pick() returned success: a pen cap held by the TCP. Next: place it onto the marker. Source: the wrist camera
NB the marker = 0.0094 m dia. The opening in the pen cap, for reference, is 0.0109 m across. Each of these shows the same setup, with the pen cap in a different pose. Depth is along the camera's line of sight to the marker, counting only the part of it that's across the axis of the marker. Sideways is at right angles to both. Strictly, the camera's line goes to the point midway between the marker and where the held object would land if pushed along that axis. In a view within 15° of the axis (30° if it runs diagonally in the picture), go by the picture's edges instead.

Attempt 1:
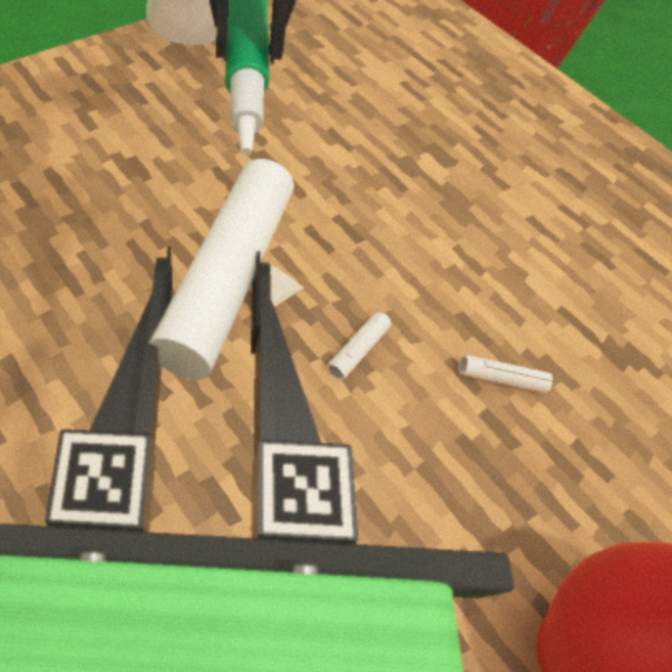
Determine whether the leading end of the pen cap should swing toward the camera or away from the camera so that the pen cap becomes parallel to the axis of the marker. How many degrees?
Toward, 4 degrees

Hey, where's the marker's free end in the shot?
[246, 151]

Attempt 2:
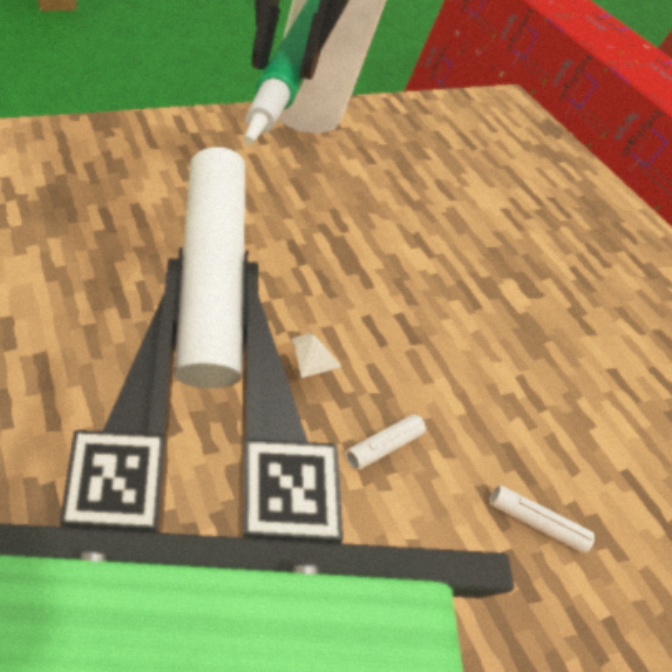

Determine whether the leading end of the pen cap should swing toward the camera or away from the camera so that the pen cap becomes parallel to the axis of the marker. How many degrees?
Away, 7 degrees

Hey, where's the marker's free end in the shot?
[248, 140]

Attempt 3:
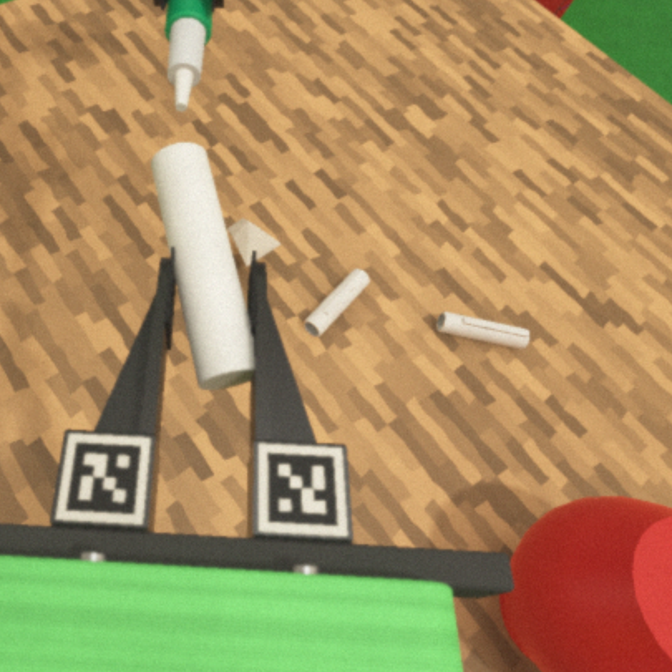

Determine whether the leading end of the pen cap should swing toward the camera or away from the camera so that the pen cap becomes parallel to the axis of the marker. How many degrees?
Away, 6 degrees

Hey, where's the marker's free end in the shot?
[181, 107]

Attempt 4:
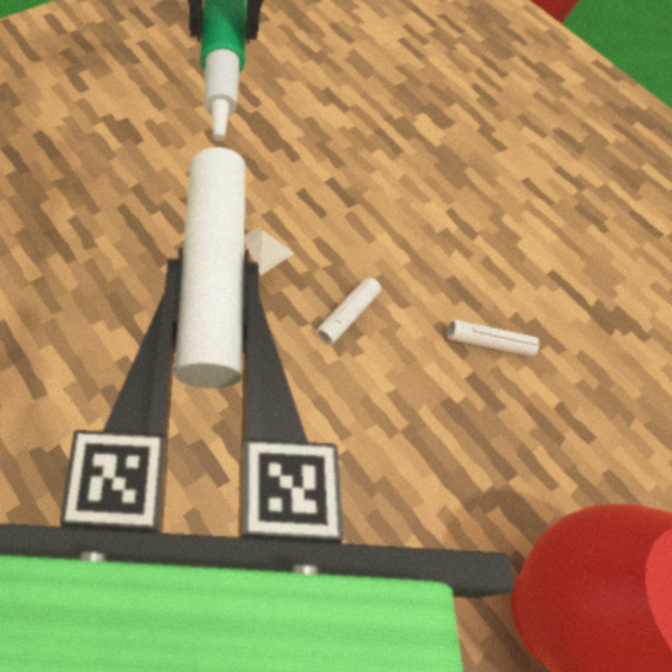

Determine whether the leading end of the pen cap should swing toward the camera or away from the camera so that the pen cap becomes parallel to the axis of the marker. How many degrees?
0 degrees

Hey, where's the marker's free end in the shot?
[218, 137]
